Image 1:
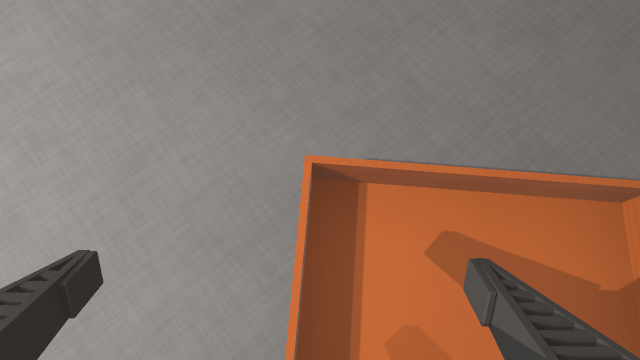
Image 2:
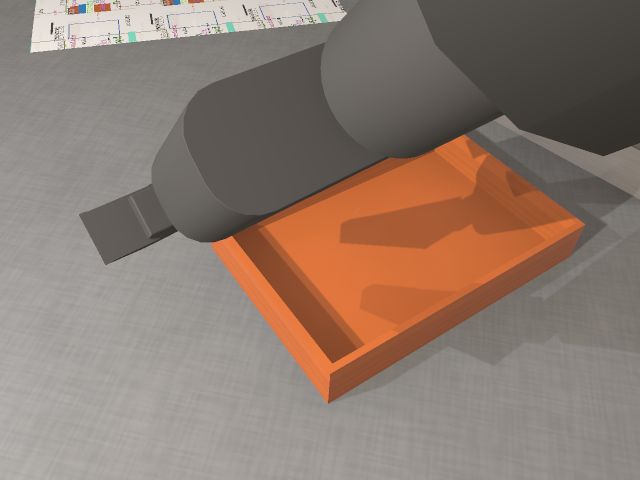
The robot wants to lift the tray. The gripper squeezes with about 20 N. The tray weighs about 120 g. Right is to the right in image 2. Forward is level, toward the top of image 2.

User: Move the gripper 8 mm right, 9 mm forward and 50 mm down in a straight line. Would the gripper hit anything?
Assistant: No
